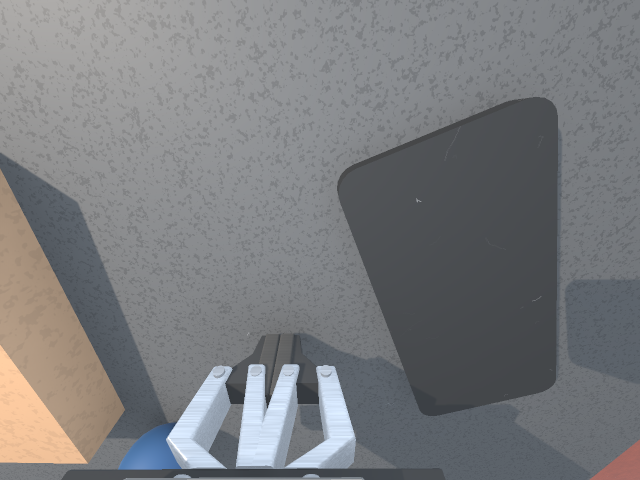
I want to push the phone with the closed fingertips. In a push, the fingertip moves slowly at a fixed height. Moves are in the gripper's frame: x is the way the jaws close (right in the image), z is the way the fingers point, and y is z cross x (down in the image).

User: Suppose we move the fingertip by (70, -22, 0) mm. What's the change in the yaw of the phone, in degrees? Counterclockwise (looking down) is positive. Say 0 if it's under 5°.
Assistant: 0
